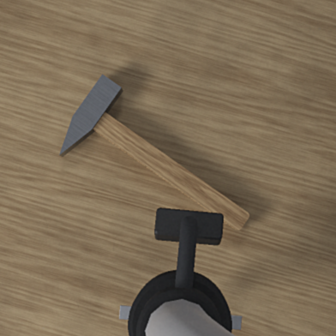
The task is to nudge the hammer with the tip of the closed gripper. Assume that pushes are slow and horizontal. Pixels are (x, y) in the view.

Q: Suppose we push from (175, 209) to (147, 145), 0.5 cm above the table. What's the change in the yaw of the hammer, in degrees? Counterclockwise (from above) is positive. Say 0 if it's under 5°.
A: 21
